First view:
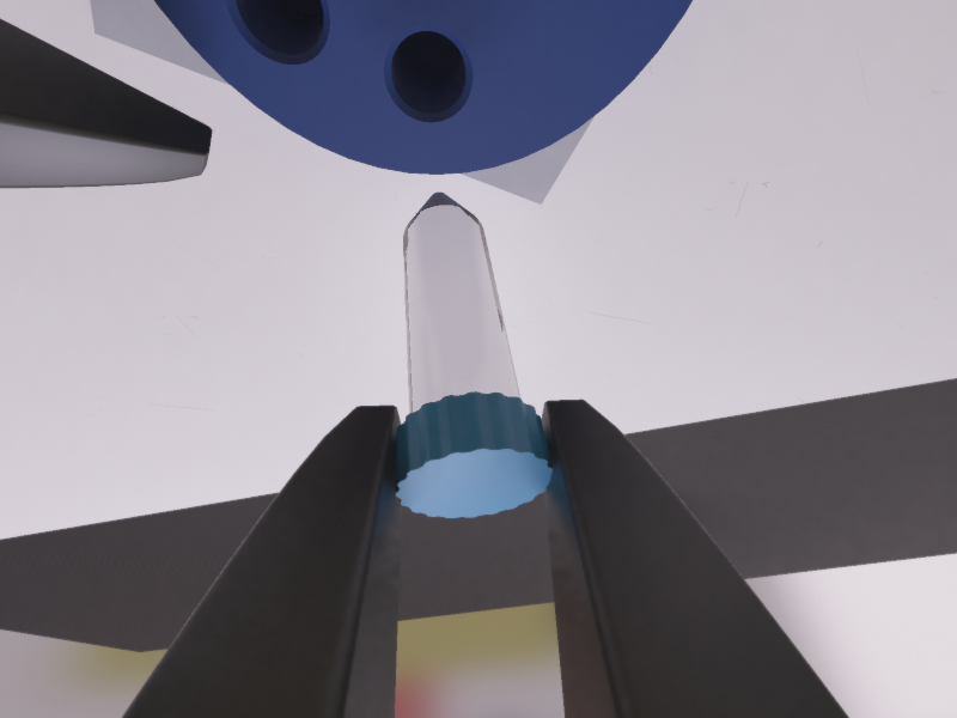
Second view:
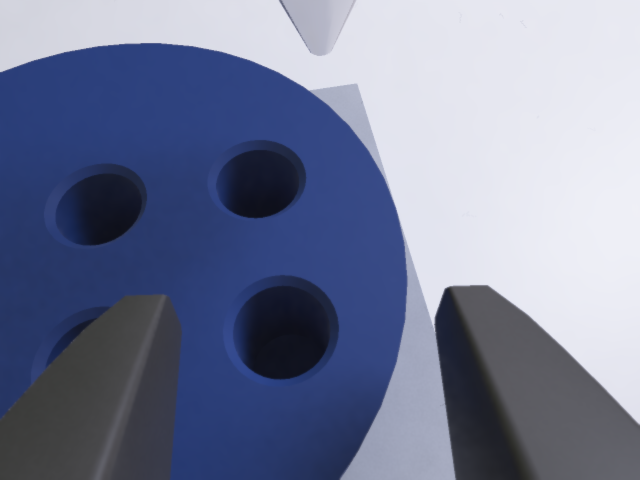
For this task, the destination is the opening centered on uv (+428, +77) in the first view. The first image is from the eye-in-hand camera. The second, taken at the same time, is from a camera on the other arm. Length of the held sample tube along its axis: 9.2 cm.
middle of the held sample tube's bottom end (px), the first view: (439, 200)
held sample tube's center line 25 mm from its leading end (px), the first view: (445, 251)
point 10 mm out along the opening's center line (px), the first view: (428, 90)
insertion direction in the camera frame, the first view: [-0.06, -0.77, 0.63]
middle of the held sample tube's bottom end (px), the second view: (320, 47)
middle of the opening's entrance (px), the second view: (256, 178)
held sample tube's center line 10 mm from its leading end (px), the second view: (319, 8)
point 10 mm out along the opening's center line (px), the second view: (252, 155)
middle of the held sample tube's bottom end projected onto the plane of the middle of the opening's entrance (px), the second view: (320, 138)
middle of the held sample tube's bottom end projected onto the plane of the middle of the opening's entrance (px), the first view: (438, 148)
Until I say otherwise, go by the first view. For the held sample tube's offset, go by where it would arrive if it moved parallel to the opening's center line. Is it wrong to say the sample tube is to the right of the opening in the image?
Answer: No
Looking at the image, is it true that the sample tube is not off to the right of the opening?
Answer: No
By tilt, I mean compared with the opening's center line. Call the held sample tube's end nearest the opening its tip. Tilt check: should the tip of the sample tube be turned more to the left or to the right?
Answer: right
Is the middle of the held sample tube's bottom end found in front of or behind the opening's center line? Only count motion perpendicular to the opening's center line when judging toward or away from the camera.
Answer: behind
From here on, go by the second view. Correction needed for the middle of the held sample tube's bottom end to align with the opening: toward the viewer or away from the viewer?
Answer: toward
